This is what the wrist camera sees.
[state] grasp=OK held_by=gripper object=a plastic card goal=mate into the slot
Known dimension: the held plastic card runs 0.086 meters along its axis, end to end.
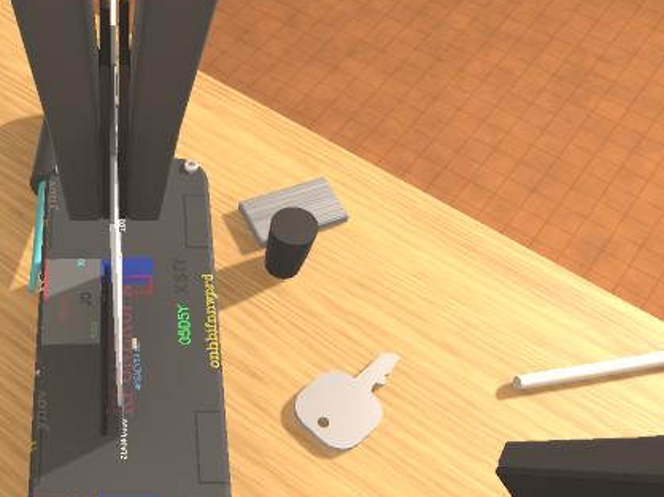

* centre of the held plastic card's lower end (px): (120,346)
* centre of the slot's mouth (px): (105,344)
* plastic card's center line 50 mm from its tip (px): (117,232)
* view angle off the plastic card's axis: 30°
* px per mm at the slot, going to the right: 3.6
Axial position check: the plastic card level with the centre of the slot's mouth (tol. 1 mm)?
yes
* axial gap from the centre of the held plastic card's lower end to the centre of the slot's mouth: 0.2 mm
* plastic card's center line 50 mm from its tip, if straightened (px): (117,231)
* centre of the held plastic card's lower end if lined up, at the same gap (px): (105,344)
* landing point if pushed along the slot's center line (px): (120,347)
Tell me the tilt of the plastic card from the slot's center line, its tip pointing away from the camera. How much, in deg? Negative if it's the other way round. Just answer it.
0
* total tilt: 0°
